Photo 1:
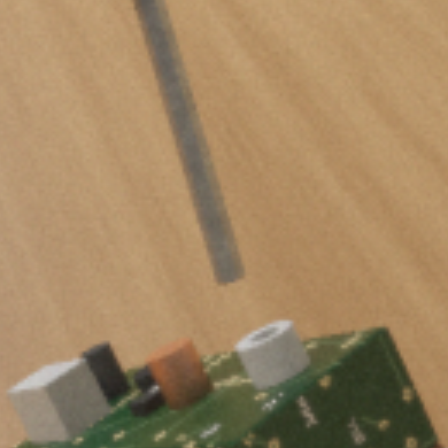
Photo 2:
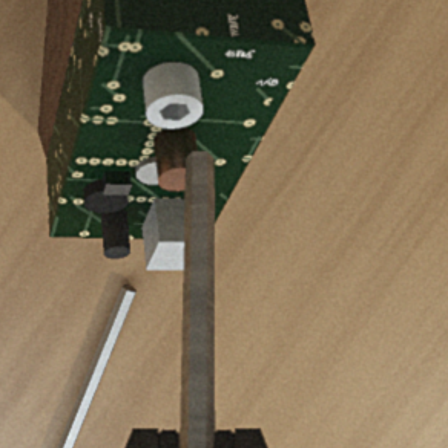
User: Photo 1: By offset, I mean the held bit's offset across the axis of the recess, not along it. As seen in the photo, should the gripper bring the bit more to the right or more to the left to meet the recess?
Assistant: It should bring it more to the right.

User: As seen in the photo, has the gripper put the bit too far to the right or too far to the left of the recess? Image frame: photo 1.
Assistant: It has put it too far to the left.

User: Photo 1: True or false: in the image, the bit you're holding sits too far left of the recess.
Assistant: True

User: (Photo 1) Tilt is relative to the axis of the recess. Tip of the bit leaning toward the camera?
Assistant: Yes

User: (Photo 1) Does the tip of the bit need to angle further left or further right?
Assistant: Further right

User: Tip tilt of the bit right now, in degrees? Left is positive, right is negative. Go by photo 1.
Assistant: +10°

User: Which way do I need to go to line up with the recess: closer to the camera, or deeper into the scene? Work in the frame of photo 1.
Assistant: Deeper into the scene.
